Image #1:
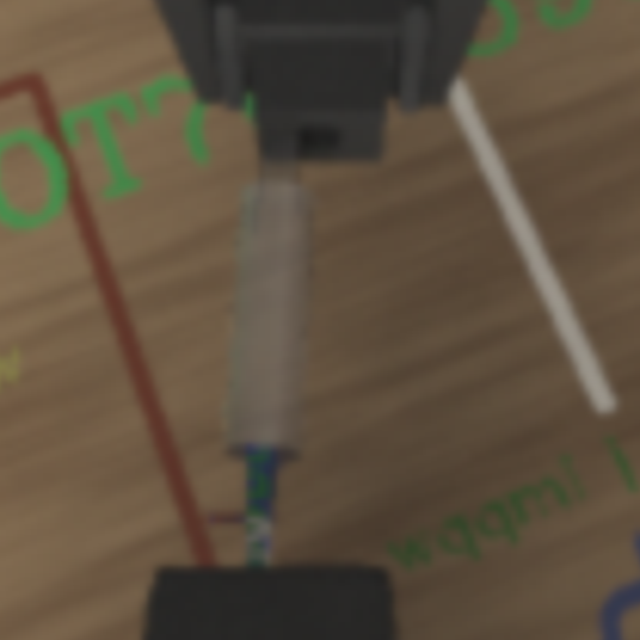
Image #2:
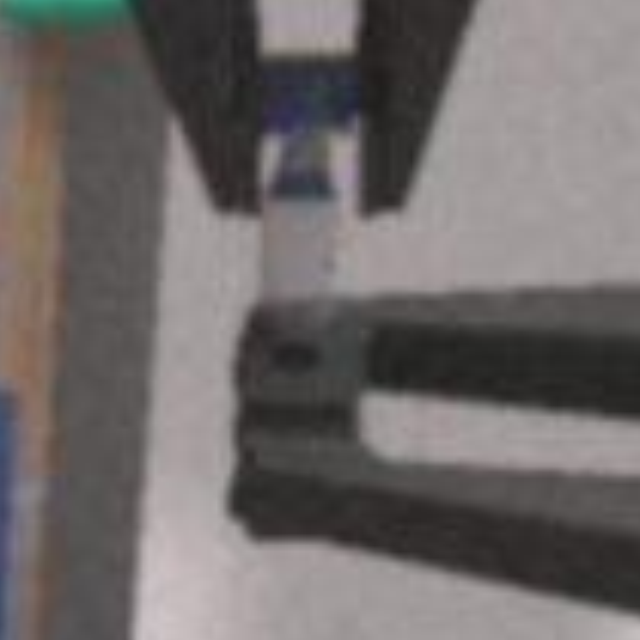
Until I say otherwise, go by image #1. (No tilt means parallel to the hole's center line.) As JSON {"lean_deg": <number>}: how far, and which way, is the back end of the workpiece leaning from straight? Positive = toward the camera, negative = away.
{"lean_deg": 4}
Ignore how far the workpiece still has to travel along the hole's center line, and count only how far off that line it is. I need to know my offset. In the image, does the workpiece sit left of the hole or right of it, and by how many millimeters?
Left of it, 3.6 mm
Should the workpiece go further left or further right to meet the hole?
right
